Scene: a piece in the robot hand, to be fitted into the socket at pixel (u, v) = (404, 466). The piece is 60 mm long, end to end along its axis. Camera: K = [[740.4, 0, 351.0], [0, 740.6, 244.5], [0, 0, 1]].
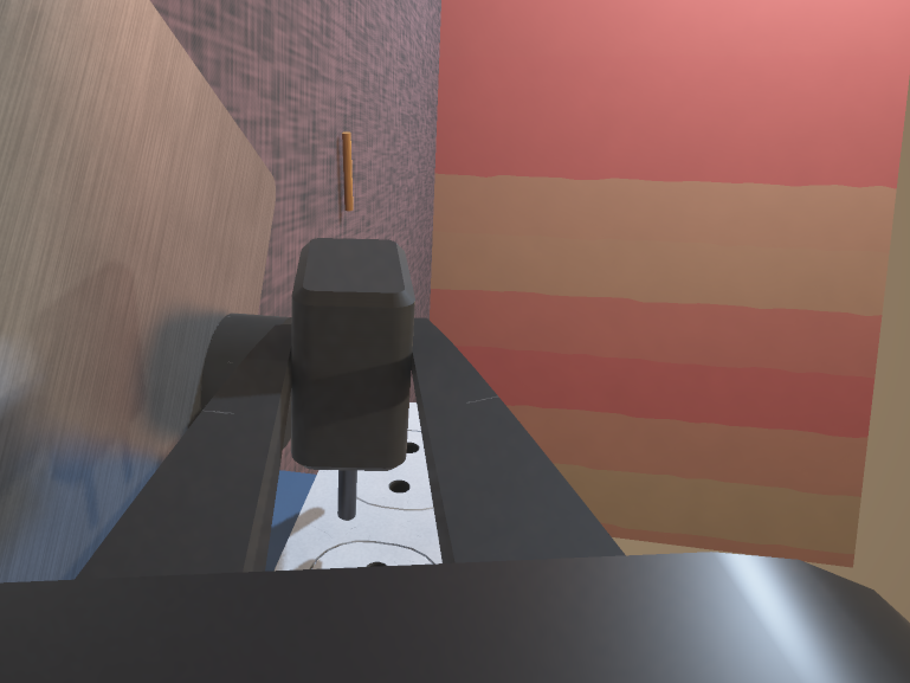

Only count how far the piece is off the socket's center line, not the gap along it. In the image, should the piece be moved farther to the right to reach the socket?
Yes
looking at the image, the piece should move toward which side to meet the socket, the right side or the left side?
the right side
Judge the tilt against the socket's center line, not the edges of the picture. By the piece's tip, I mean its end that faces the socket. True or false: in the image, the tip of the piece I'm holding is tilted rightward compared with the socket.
False
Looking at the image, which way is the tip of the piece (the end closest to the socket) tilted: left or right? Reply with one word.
left
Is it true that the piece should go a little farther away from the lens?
Yes
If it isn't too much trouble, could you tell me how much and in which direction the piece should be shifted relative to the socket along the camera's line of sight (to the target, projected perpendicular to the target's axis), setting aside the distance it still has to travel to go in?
22 mm away from the camera
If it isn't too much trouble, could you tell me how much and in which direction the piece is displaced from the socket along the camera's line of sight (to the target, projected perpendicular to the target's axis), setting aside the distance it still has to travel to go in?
22 mm toward the camera
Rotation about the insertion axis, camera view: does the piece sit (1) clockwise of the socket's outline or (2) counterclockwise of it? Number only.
2
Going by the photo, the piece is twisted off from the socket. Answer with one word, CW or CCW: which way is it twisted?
CCW
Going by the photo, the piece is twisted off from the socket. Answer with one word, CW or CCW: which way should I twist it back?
CW
